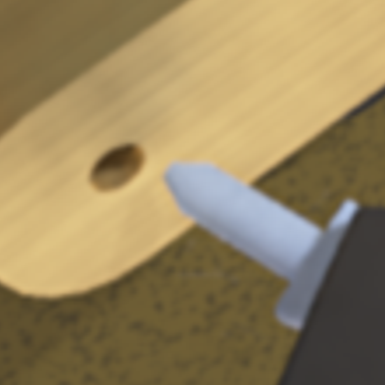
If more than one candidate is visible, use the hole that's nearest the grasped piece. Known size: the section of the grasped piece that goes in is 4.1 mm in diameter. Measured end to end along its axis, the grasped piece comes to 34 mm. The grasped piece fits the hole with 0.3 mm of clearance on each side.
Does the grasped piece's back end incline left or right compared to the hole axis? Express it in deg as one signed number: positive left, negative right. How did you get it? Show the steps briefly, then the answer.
Leading end at (170, 171)
10 mm back along its center line: (284, 242)
If it were straight, that would be at (244, 271)
The difference has a component of 49.9 px right
At about 14.74 px/mm, that's 49.9 / 14.74 = 3.4 mm
Its back end leans asin(3.4 / 10) = 20° that way, so its leading end points left
So: -20

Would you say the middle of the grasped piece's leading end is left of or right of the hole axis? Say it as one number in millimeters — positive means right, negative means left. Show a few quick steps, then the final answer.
Leading end at (170, 171), hole at (117, 168)
Gap along the axis ≈ 2.3 mm
Pushed straight in, it lands at (154, 150)
Its miss has a component of 40.7 px right
Scale that way ≈ 13.75 px/mm
Offset = 40.7 / 13.75 = 3.0 mm
So: 3.0

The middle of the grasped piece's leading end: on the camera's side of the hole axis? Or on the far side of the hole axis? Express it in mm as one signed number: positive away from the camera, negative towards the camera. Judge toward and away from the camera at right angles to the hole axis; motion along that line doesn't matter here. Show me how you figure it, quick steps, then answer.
Leading end at (170, 171), hole at (117, 168)
Gap along the axis ≈ 2.3 mm
Pushed straight in, it lands at (154, 150)
Its miss has a component of 7.4 px away from the camera
Scale that way ≈ 8.16 px/mm
Offset = 7.4 / 8.16 = 0.9 mm
So: 0.9

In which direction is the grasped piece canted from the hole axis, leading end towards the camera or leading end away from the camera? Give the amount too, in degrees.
Towards, 9 deg

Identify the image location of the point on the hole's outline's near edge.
(105, 152)

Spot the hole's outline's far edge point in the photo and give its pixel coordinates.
(128, 183)

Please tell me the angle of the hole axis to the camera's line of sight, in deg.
54 deg

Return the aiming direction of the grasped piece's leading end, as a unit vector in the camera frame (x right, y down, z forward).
[-0.85, -0.47, 0.25]

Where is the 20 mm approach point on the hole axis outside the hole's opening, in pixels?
(270, 380)

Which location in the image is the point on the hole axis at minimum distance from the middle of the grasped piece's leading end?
(132, 190)
